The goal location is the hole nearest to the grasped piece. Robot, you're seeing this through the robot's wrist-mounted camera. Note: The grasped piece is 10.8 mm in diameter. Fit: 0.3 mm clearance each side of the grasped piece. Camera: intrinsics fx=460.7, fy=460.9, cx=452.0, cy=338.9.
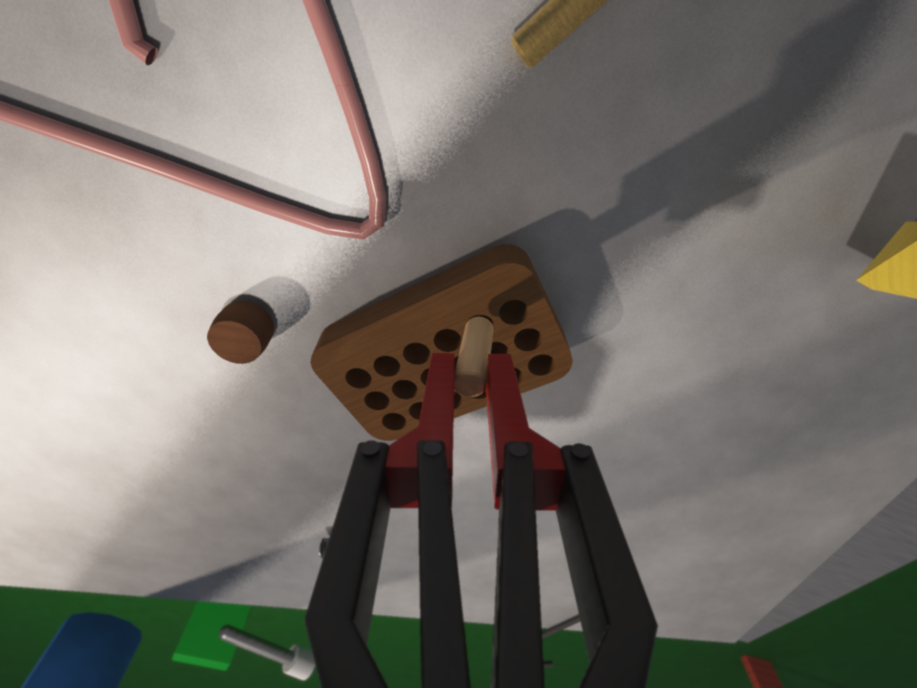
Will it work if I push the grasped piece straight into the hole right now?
No. Tilt the grasped piece's rear end 8° right, pivoting on its leading end. Shift the grasped piece 4 mm away from the camera. Then slide it straight in.
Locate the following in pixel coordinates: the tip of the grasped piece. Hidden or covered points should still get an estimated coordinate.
(479, 327)
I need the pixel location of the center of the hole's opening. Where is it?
(479, 326)
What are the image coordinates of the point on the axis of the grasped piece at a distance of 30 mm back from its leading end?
(470, 378)
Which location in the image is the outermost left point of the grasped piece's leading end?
(467, 327)
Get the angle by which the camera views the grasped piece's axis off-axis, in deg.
34°
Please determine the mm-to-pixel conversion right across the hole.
2.5
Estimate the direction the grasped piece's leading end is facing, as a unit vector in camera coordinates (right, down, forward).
[0.15, -0.57, 0.81]
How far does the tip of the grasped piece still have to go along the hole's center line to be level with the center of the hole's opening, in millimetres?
7 mm
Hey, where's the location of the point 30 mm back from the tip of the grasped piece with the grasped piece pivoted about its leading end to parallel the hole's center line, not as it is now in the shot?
(482, 378)
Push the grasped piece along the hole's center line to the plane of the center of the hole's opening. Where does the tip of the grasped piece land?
(479, 318)
